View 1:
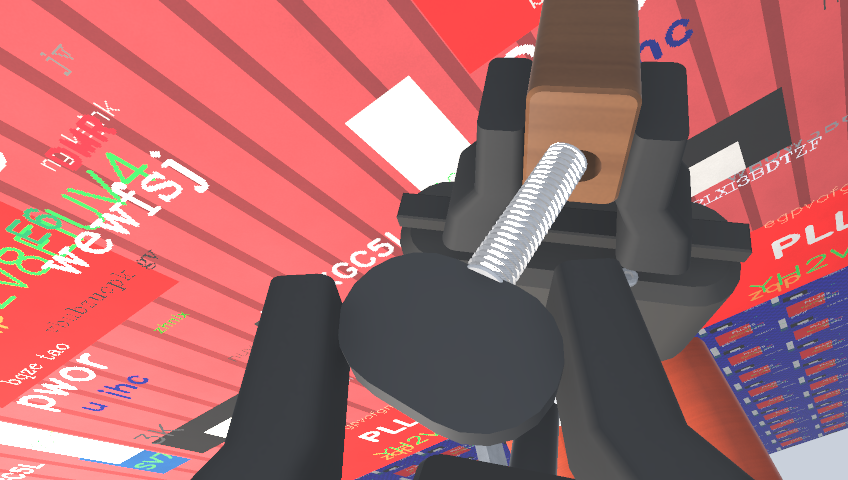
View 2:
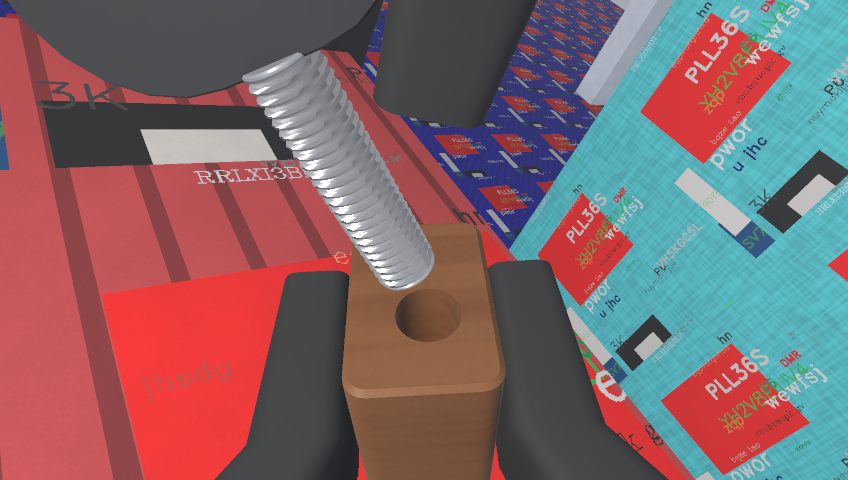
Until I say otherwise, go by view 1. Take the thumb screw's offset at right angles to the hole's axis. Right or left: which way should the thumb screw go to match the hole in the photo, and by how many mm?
Right, 2.1 mm

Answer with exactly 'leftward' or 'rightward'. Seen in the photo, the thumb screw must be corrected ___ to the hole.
rightward

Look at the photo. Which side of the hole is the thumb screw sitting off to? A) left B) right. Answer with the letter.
A

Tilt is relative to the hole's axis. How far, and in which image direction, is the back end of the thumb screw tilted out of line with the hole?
20° to the left

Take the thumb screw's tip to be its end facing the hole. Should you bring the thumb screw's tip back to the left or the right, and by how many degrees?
The left, 20°

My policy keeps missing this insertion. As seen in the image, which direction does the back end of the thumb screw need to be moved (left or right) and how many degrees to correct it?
Right, 20 degrees

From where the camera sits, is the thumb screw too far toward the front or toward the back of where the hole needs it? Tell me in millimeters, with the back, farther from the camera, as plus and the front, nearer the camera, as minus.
-5.1 mm

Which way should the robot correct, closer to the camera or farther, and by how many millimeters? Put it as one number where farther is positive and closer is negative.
+5.1 mm

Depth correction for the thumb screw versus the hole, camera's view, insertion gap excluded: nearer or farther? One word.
farther
